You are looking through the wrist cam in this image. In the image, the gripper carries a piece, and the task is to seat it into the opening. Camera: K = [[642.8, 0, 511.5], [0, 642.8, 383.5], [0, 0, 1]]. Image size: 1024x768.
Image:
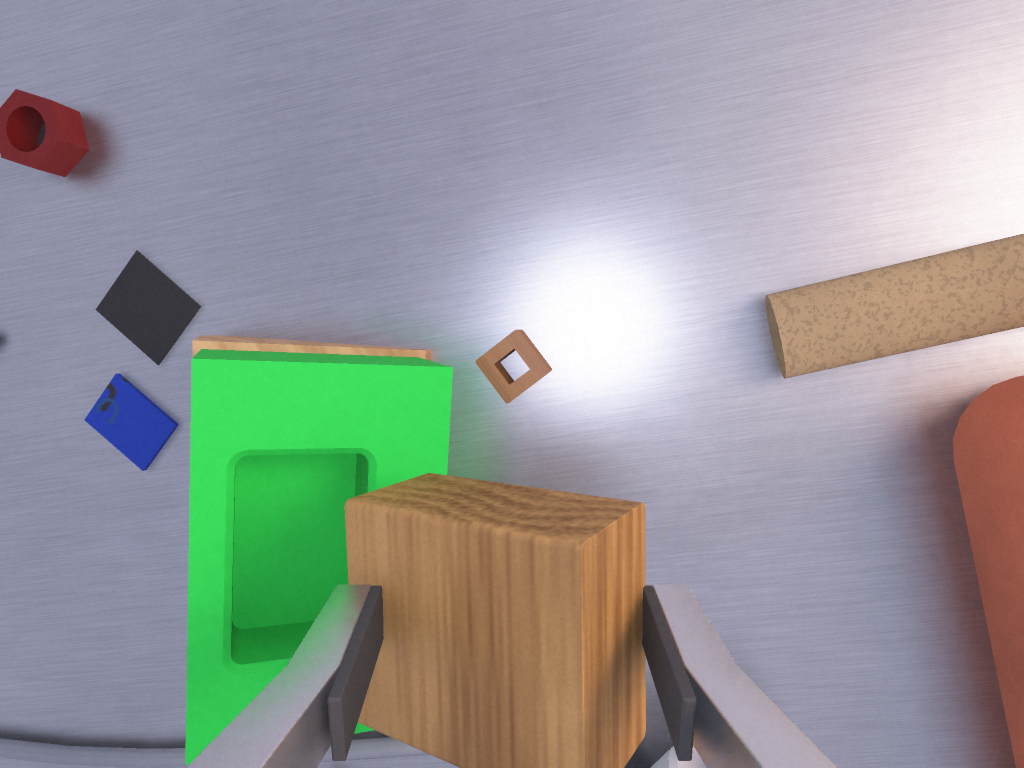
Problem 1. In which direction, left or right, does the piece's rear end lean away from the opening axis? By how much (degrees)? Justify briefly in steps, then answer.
Leading end at [395, 590]
50 mm back along its center line: [569, 637]
If it were straight, that would be at [454, 698]
The difference has a component of 139.3 px right
At about 5.01 px/mm, that's 139.3 / 5.01 = 27.8 mm
Its rear end leans asin(27.8 / 50) = 34° that way, so its leading end points left
Answer: Right, 34 deg
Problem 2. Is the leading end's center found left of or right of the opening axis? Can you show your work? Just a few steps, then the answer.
Leading end at [395, 590], opening at [301, 559]
Gap along the axis ≈ 24.6 mm
Pushed straight in, it lands at [377, 556]
Its miss has a component of 71.9 px right
Scale that way ≈ 3.71 px/mm
Offset = 71.9 / 3.71 = 19.4 mm
Answer: Right
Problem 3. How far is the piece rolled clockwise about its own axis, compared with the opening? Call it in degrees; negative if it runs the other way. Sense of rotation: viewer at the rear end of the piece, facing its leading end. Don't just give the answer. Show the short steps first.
Across its leading end, its midline runs from [391, 484] to [400, 692]
Matched to the opening, that would run from [396, 483] to [394, 695]
So it's rolled about 4° counterclockwise
Answer: -4
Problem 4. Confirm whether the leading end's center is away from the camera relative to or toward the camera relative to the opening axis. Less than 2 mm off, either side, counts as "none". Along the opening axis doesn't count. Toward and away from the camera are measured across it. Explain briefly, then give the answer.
Leading end at [395, 590], opening at [301, 559]
Gap along the axis ≈ 24.6 mm
Pushed straight in, it lands at [377, 556]
Its miss has a component of 27.1 px away from the camera
Scale that way ≈ 3.27 px/mm
Offset = 27.1 / 3.27 = 8.3 mm
Answer: Away
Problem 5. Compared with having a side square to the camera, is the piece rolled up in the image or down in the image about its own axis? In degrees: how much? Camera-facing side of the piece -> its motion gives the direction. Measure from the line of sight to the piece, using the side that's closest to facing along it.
Down, 30 deg
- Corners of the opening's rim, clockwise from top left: [235, 457], [370, 454], [362, 651], [230, 669]
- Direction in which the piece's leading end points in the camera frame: [-0.84, -0.03, 0.54]
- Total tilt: 35 deg
